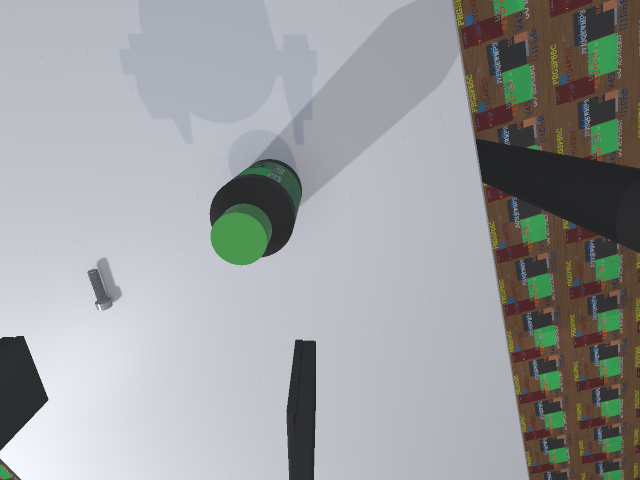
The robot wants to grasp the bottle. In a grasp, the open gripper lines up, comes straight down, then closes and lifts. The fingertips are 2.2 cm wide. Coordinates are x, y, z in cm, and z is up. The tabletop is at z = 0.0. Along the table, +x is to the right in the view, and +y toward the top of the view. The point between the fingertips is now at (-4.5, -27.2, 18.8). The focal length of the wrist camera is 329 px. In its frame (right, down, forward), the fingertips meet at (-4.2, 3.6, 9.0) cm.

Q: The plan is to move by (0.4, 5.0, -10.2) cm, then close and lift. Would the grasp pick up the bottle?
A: No.
